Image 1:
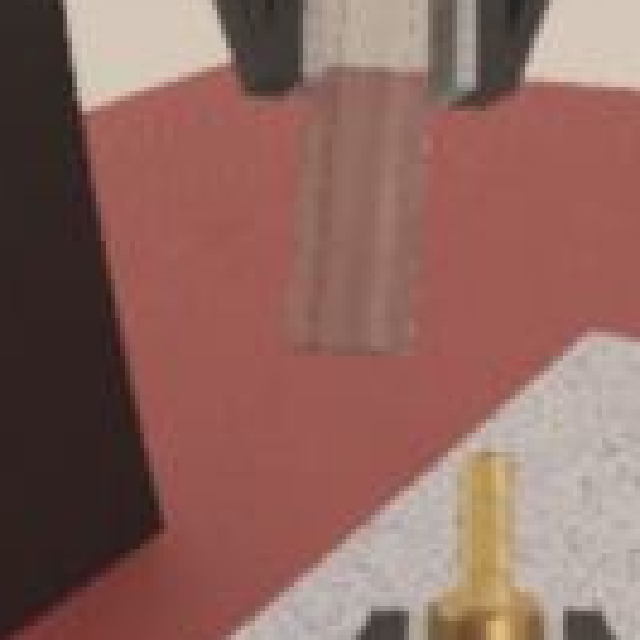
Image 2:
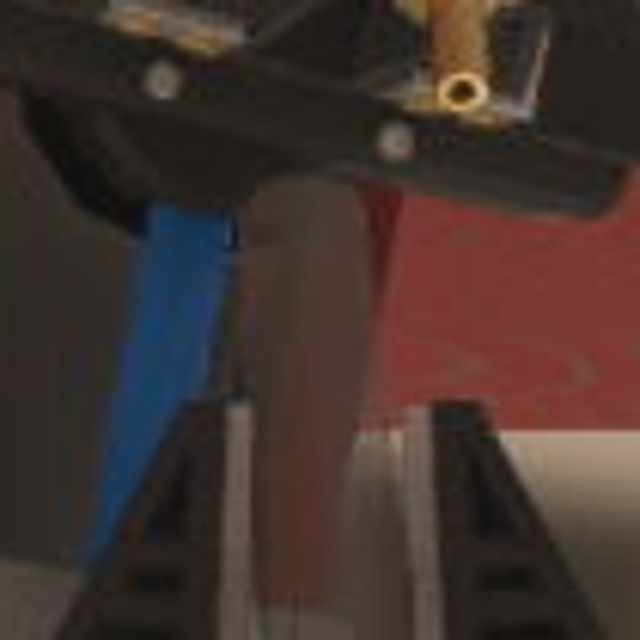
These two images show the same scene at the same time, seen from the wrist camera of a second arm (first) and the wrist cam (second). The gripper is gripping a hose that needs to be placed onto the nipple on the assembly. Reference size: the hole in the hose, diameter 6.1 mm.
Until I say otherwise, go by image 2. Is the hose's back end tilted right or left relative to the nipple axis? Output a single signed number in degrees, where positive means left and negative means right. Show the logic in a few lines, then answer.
Leading end at (302, 213)
30 mm back along its center line: (326, 518)
If it were straight, that would be at (298, 513)
The difference has a component of 27.1 px right
At about 13.45 px/mm, that's 27.1 / 13.45 = 2.0 mm
Its back end leans asin(2.0 / 30) = 4° that way, so its leading end points left
=> -4
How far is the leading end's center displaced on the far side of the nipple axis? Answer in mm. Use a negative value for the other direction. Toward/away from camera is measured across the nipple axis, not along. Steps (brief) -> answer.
Image 2: leading end at (302, 213), nipple at (462, 92)
Image 1: leading end at (348, 351), nipple at (486, 454)
Let g be the gap along the axis, d the offset away from image 2's camera, and s the offset to the right in image 2
s ≈ -14.5 mm
In image 2 it looks 9.1 mm out along the axis: 0.69 g + 0.72 d + 0.06 s = 9.1
In image 1 it looks 8.7 mm out along the axis: 0.99 g - 0.11 d + 0.04 s = 8.7
Solving: g = 9.9 mm, d = 4.4 mm
=> 4.4
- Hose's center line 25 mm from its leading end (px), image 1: (372, 63)
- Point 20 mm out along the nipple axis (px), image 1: (486, 240)
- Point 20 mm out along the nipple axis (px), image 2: (478, 264)
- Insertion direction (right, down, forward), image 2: [-0.01, -0.64, 0.77]
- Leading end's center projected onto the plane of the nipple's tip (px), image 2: (303, 132)
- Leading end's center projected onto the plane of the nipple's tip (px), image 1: (349, 466)
